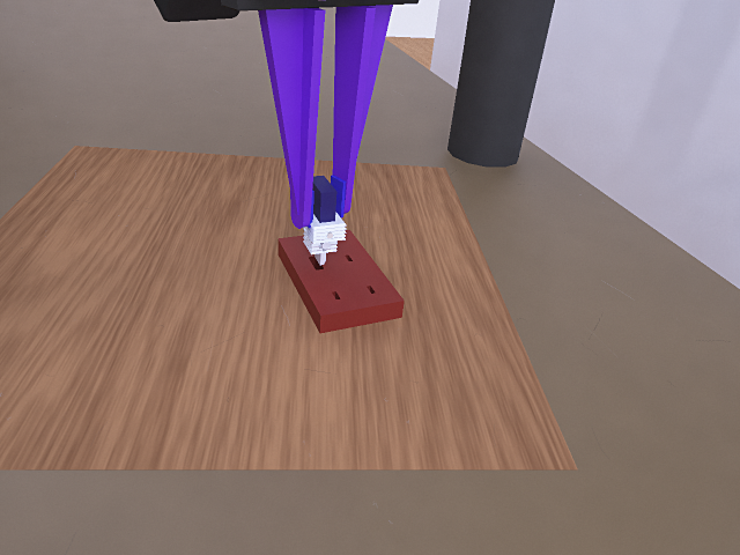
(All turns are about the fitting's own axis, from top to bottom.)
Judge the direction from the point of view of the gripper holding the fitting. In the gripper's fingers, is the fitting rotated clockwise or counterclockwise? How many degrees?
Clockwise, 20.4°
